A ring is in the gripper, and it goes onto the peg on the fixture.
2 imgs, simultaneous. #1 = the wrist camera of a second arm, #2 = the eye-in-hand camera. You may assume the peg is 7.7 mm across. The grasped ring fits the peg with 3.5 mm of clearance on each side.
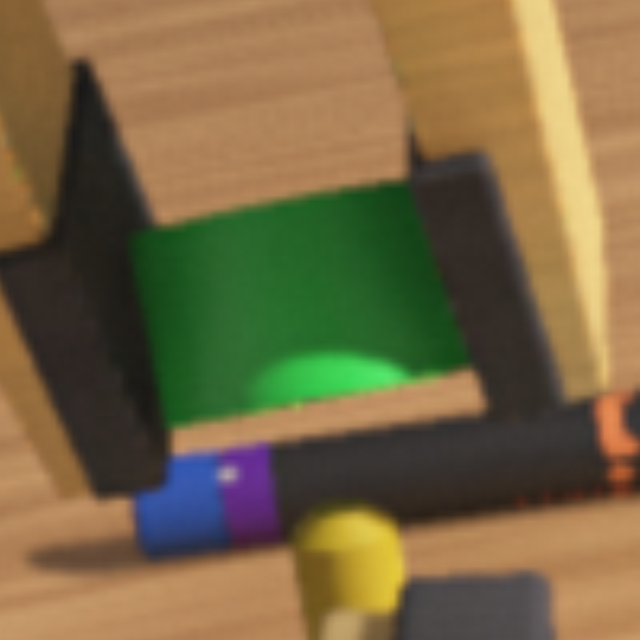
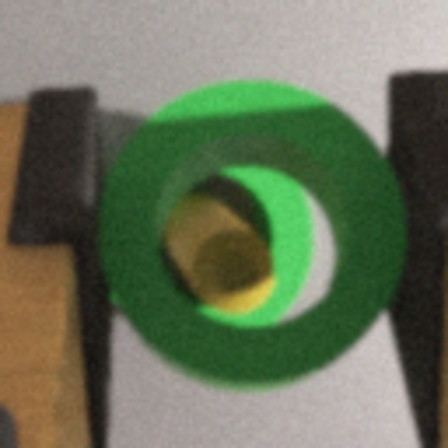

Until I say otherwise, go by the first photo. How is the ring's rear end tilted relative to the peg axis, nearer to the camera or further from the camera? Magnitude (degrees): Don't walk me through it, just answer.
16 deg further
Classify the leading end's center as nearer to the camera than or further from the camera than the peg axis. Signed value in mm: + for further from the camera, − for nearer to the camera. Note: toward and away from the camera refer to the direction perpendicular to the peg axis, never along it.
+2.7
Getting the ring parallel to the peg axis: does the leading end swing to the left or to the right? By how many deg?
2 deg left
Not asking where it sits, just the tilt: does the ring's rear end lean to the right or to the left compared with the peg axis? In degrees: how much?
2 deg left
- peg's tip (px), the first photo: (338, 507)
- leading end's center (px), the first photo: (330, 399)
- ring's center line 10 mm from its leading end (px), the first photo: (301, 259)
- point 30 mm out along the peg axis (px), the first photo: (267, 89)
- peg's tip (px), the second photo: (236, 274)
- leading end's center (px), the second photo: (246, 252)
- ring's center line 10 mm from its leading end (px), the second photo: (250, 235)
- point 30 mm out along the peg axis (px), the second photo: (288, 334)
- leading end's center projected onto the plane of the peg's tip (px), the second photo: (236, 242)
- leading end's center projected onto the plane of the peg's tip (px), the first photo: (346, 494)
